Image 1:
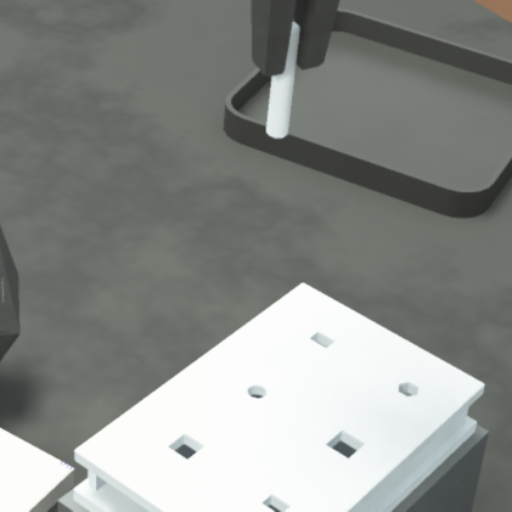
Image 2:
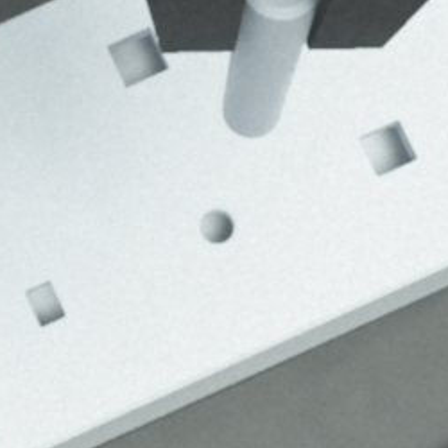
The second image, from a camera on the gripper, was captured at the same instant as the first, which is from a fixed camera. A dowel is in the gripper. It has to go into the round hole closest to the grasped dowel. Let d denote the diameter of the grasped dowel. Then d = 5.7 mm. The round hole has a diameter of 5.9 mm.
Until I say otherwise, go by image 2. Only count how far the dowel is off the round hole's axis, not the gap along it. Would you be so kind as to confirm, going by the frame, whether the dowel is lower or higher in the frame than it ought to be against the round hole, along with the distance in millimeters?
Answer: Lower, 3.7 mm

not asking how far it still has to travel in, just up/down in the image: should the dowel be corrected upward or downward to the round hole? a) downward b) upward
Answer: b

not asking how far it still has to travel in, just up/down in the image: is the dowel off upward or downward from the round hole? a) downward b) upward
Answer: a
